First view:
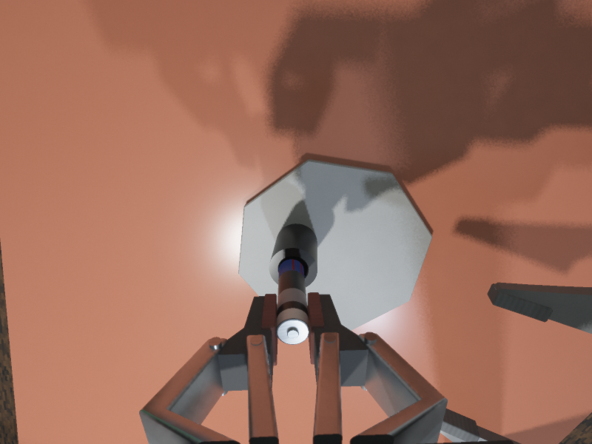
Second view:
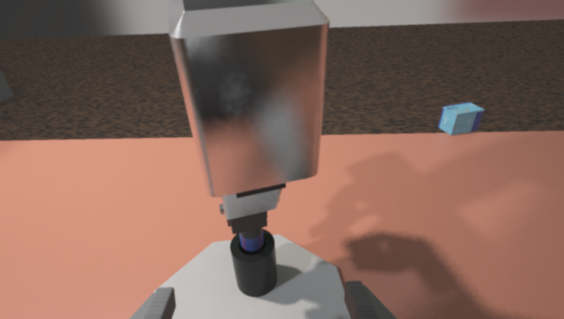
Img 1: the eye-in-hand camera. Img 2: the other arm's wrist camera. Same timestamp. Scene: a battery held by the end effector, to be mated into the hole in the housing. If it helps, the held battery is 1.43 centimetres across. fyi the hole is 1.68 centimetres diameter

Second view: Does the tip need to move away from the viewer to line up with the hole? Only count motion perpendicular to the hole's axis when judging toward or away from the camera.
No

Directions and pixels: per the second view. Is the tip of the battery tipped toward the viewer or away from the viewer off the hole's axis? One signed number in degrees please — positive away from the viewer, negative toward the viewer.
5
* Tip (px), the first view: [291, 269]
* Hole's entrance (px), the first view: [293, 269]
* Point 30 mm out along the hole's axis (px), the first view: [288, 302]
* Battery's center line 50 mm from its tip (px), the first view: [292, 332]
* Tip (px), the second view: [252, 241]
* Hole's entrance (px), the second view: [252, 243]
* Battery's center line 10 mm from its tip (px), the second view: [251, 231]
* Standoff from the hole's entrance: 0.7 mm
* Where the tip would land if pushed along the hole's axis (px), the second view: [252, 242]
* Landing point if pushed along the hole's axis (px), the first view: [291, 269]
